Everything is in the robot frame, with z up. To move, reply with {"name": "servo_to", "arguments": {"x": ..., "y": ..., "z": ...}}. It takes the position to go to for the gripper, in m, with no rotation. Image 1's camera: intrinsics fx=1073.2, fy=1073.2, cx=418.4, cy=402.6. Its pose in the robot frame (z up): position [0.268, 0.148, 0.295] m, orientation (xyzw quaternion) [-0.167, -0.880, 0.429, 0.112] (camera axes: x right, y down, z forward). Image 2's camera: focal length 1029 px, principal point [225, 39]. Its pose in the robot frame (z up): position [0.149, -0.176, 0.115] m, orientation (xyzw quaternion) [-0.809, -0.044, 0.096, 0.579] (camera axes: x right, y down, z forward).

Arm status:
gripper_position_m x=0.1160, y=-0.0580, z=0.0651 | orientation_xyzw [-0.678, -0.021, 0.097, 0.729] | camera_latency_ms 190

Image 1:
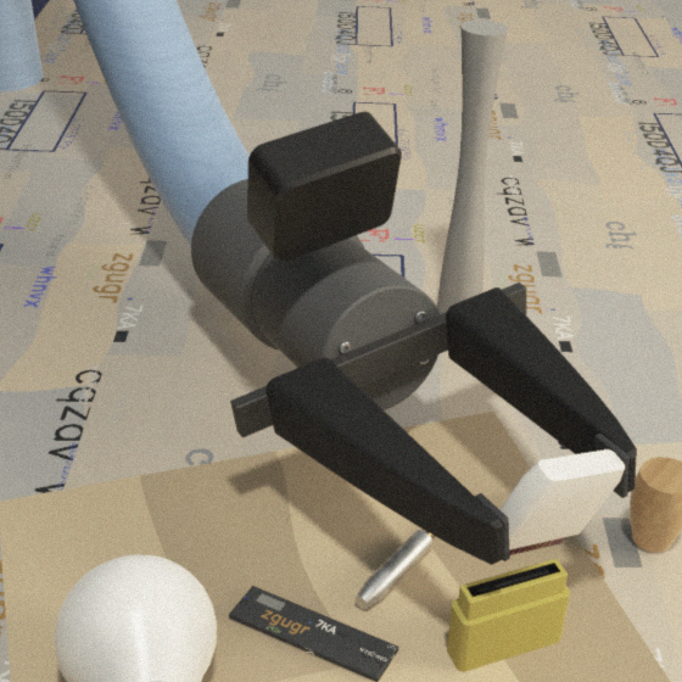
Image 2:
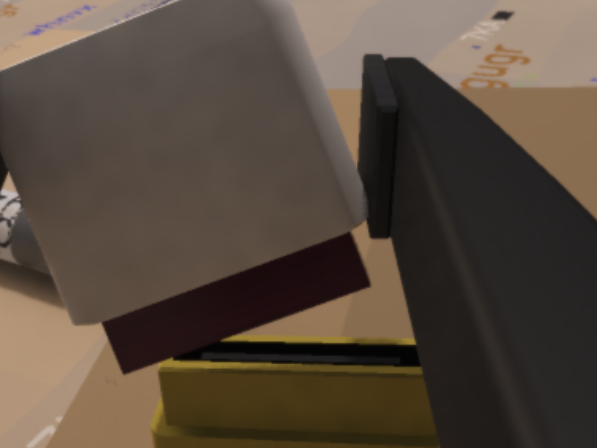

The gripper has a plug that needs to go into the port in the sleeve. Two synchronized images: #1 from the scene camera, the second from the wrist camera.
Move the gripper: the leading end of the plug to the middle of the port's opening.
{"name": "servo_to", "arguments": {"x": 0.1212, "y": -0.0523, "z": 0.0571}}
